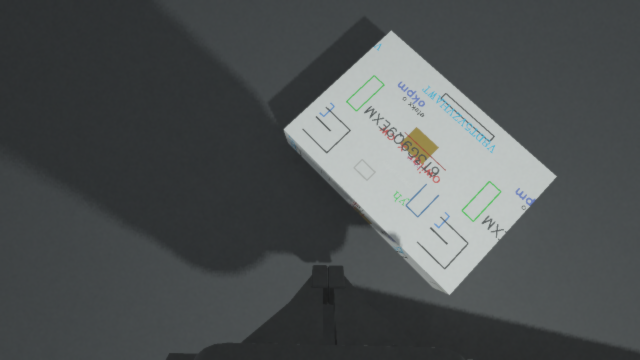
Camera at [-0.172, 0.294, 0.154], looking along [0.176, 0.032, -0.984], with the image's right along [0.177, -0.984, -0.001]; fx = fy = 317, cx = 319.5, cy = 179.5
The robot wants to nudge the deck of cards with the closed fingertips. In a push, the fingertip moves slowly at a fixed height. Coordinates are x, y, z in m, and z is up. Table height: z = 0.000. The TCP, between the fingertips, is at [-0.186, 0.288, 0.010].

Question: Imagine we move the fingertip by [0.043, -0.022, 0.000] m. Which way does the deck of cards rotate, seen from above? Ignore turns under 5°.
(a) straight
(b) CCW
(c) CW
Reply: a
